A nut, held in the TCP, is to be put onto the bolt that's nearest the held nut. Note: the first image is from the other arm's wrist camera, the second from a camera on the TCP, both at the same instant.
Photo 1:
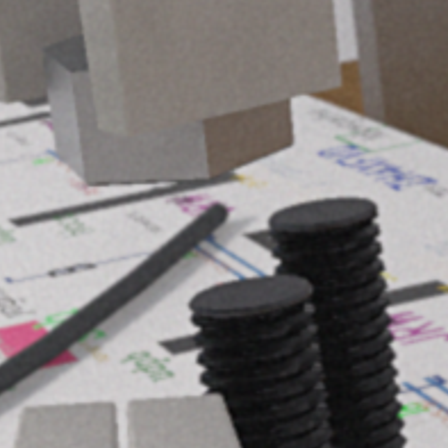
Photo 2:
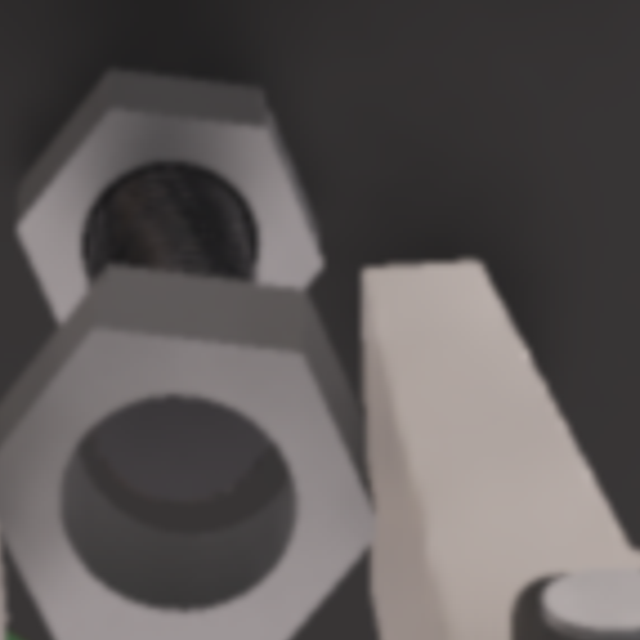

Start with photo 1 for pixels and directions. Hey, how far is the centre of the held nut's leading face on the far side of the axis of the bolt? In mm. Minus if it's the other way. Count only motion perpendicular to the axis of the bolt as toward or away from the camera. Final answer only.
-1.6
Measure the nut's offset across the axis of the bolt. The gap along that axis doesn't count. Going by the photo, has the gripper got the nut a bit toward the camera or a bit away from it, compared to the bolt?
A bit toward the camera, 1.6 mm.
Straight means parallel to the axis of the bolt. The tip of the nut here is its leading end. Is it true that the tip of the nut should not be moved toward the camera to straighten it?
No
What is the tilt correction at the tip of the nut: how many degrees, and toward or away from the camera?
4° toward the camera
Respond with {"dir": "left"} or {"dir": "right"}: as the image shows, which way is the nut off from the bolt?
{"dir": "left"}
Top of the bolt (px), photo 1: [249, 291]
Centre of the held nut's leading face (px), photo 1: [174, 153]
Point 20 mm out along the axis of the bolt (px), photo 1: [212, 31]
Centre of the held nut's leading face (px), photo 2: [188, 431]
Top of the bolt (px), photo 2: [182, 421]
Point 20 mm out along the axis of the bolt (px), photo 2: [193, 589]
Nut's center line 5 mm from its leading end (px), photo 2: [182, 473]
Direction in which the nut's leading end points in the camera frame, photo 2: [0.06, -0.42, 0.91]
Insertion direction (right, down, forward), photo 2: [-0.02, -0.42, 0.91]
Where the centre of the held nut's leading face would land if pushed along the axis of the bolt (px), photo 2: [181, 342]
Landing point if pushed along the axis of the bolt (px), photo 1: [196, 304]
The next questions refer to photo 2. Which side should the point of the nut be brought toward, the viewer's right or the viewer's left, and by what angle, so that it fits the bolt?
The viewer's left, 5°
